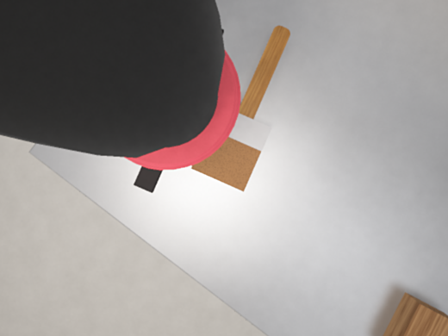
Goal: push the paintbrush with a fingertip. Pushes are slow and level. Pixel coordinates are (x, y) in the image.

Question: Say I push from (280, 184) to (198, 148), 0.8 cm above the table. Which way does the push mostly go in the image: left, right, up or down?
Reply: left

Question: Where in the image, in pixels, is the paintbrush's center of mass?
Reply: (242, 121)

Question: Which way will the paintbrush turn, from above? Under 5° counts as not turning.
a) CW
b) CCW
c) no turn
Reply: a
